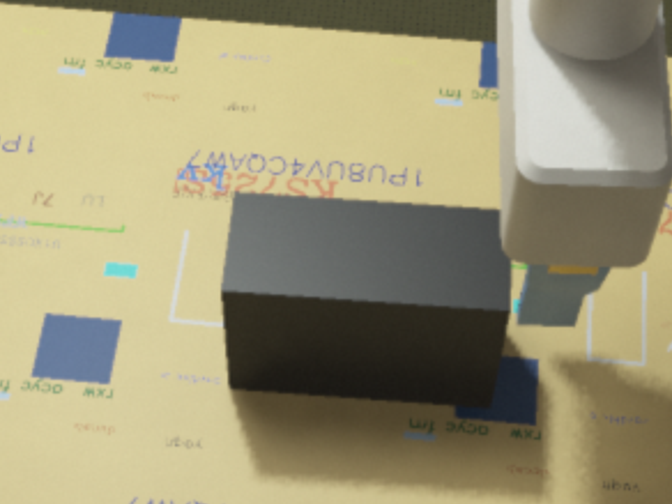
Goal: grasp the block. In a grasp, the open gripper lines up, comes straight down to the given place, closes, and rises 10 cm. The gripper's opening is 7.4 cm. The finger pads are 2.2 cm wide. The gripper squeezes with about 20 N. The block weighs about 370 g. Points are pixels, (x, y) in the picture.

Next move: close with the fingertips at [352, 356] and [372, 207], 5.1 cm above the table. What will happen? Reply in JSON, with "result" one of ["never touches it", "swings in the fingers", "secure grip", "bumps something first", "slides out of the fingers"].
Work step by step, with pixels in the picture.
Way in: clear.
The fingers overlap it by 2.5 cm from their tips.
Width at the pads: 4.8 cm
Once gripped, the pads press on it head-on.
Weight: about 370 g
Center of mass: [365, 302], 0.2 cm horizontally from the middle of where it's gripped
The pads can hold that.
Answer: {"result": "secure grip"}
